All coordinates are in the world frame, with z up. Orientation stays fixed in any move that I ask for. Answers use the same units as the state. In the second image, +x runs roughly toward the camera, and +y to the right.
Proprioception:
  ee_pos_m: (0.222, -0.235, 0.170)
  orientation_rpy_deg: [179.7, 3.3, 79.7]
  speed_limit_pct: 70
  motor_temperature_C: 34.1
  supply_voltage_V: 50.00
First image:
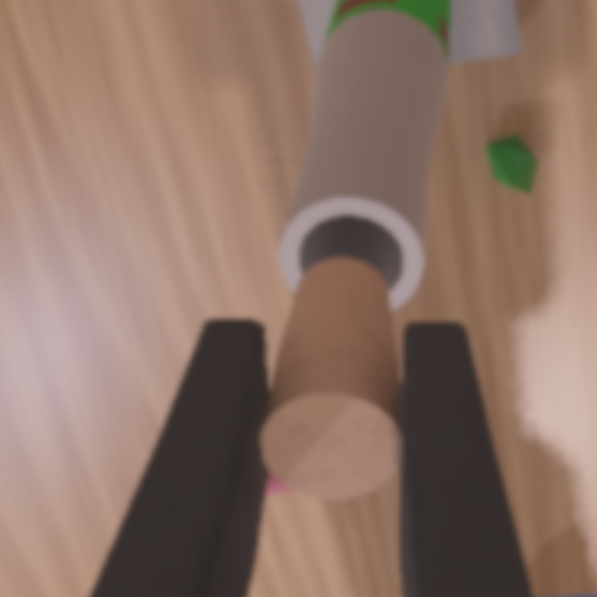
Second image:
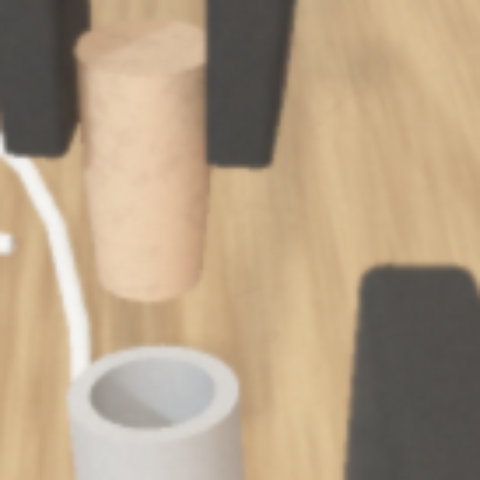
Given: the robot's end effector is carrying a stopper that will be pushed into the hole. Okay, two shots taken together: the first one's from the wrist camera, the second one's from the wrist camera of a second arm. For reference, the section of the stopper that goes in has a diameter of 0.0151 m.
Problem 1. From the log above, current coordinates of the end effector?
(0.222, -0.235, 0.170)

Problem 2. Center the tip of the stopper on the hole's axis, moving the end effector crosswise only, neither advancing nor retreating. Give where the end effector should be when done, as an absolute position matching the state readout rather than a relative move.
(0.225, -0.236, 0.170)

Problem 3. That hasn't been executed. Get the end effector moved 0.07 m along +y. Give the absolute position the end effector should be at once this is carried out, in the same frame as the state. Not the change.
(0.222, -0.165, 0.170)
